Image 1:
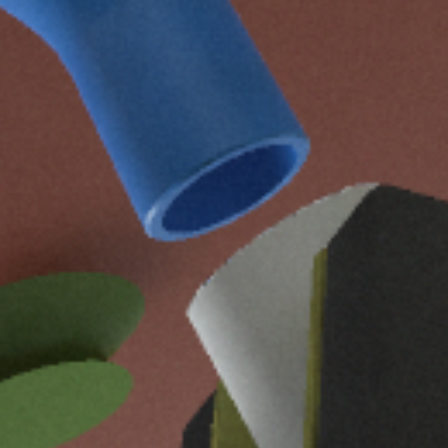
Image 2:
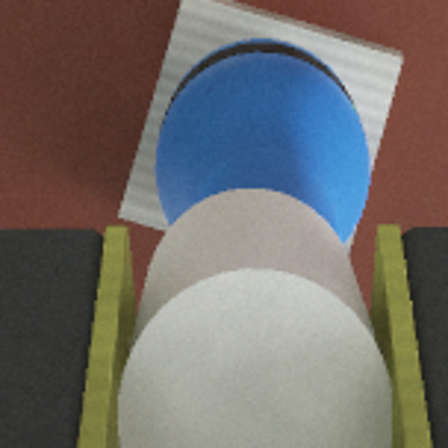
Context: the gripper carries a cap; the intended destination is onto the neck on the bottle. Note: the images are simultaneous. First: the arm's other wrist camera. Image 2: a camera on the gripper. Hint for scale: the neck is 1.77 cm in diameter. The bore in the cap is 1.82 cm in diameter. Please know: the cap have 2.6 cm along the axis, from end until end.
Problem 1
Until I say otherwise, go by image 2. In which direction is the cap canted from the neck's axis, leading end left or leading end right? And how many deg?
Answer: Left, 1°

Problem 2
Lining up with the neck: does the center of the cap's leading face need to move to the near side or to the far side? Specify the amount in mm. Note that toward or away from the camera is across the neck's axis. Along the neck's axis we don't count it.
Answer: Far side, 1.3 mm

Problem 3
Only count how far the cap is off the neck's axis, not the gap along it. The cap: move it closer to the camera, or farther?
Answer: Farther

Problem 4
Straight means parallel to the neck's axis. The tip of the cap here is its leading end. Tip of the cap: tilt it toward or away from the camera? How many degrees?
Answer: Toward, 3°

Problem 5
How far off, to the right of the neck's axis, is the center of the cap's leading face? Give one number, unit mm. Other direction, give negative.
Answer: -1.8

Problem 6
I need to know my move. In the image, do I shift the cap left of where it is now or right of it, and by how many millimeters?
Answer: Right of it, 1.8 mm
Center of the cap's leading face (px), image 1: [288, 250]
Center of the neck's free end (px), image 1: [231, 189]
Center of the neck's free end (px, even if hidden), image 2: [267, 278]
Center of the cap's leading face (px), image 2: [250, 297]
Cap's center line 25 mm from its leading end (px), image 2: [255, 410]
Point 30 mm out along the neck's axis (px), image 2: [273, 425]
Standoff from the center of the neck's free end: 8.3 mm
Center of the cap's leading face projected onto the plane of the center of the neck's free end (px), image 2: [250, 265]
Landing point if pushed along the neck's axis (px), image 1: [248, 176]

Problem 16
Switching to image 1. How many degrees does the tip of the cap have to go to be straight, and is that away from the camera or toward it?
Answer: 3°, away from the camera

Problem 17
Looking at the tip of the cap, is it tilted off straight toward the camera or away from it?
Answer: Toward

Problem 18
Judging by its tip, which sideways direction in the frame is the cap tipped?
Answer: Left

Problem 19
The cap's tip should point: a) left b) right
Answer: b
